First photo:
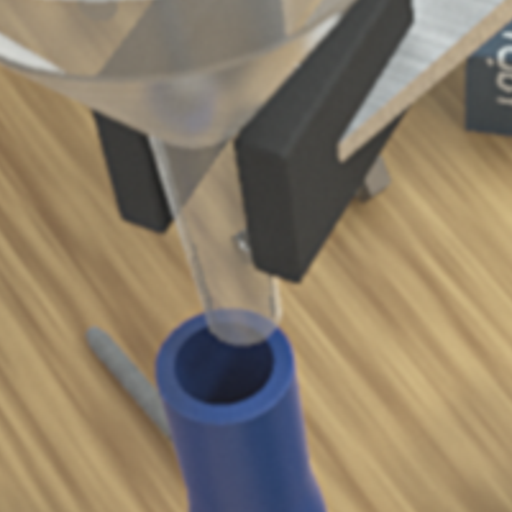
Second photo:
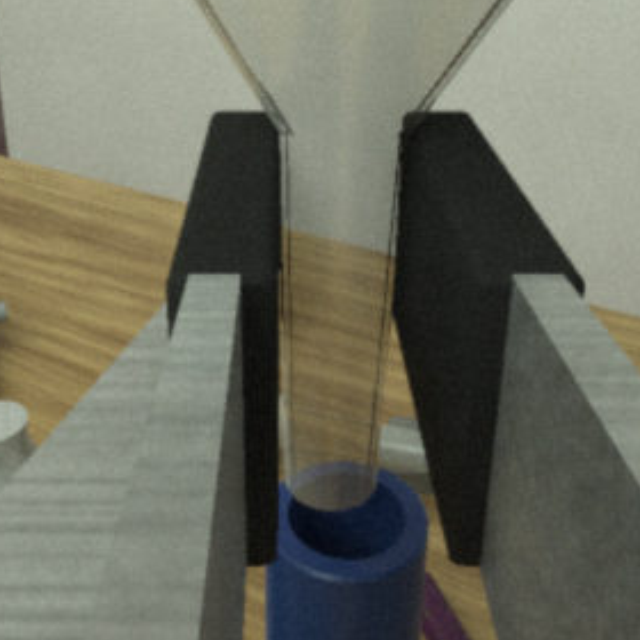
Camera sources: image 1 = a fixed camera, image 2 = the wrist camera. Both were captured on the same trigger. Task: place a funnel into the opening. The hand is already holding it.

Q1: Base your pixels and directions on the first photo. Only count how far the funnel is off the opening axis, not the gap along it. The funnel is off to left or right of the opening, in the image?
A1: Right
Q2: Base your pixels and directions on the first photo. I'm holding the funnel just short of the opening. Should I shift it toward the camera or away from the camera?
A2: I should shift it toward the camera.
